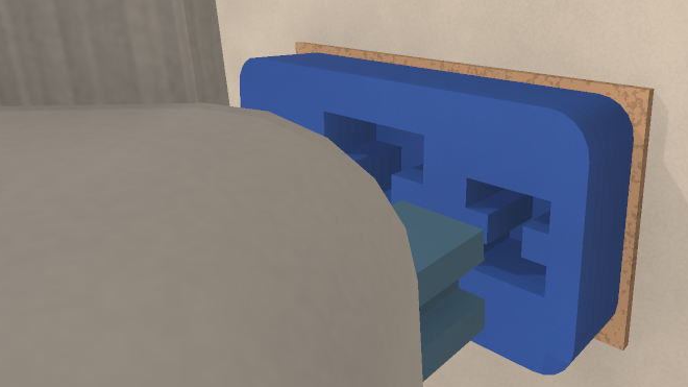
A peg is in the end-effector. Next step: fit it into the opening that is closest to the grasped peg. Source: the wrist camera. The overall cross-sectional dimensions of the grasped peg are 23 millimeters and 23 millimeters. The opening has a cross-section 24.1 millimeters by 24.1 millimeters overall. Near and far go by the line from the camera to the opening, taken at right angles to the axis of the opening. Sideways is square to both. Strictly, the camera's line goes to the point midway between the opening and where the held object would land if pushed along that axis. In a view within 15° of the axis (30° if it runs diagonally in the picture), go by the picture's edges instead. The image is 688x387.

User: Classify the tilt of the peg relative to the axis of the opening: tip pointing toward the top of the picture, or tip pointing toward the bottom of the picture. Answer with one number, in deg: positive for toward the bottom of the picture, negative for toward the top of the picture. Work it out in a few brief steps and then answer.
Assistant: Tip at (442,261)
10 mm back along its center line: (410,283)
If it were straight, that would be at (411,279)
The difference has a component of 2.6 px toward the bottom of the picture
At about 5.03 px/mm, that's 2.6 / 5.03 = 0.5 mm
Its tail end leans asin(0.5 / 10) = 3° that way, so its tip points toward the top of the picture
=> -3

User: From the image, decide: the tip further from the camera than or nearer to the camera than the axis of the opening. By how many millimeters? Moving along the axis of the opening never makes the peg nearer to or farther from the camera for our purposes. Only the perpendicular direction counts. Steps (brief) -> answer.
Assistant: Tip at (442,261), opening at (504,235)
Gap along the axis ≈ 21.0 mm
Pushed straight in, it lands at (495,231)
Its miss has a component of 5.4 px further from the camera
Scale that way ≈ 3.14 px/mm
Offset = 5.4 / 3.14 = 1.7 mm
=> Further, 1.7 mm

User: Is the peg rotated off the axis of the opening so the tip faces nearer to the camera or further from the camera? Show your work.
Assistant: If it were straight, the peg would be seen about 46° from end-on
It's seen about 51° from end-on
Its tail end leans 51 - 46 = 5° further from the camera, so its tip points nearer to the camera
=> Nearer
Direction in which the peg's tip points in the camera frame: [0.63, -0.22, 0.75]
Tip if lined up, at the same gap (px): (451,267)
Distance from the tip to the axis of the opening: 2.6 mm
